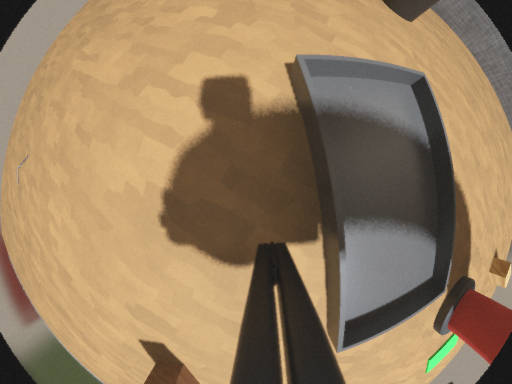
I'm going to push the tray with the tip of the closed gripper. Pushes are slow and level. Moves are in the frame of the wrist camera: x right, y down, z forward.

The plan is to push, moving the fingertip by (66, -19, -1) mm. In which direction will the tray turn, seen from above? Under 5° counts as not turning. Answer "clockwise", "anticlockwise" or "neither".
neither
